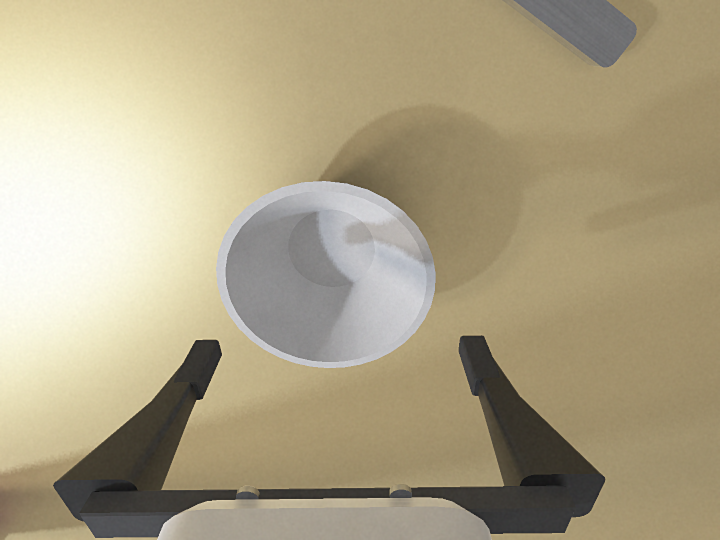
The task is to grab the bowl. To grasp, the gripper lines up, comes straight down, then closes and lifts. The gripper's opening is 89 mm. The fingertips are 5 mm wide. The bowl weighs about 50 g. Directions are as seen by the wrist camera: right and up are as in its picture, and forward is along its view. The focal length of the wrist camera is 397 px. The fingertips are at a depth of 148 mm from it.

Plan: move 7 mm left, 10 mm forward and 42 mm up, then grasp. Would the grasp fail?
No

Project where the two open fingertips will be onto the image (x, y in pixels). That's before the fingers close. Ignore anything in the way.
(211, 238) and (434, 233)
